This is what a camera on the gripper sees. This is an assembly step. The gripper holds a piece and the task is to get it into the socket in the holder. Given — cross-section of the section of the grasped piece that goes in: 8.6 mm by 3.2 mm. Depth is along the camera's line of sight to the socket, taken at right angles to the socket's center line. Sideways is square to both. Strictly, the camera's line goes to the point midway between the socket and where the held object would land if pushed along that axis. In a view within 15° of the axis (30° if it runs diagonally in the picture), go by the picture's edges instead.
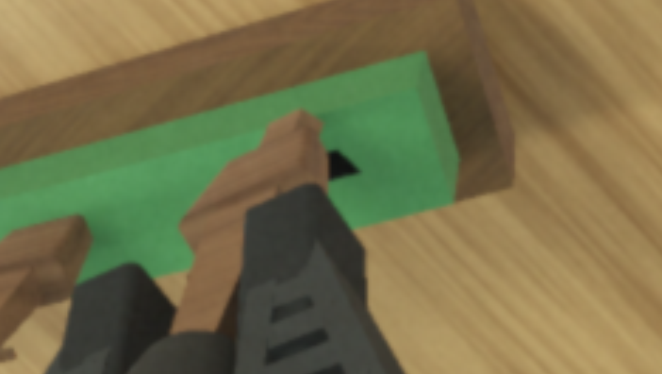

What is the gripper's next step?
Roll the piece 10° clockwise, as seen from its back end. Move the piece 6 mm right and 6 mm farther from the camera. Then slide it straight in.
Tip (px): (292, 121)
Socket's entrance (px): (322, 168)
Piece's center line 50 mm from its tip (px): (225, 285)
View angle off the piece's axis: 22°
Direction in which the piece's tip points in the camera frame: [0.16, -0.30, 0.94]
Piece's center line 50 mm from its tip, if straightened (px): (214, 279)
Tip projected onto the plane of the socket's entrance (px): (295, 116)
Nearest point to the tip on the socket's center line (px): (320, 174)
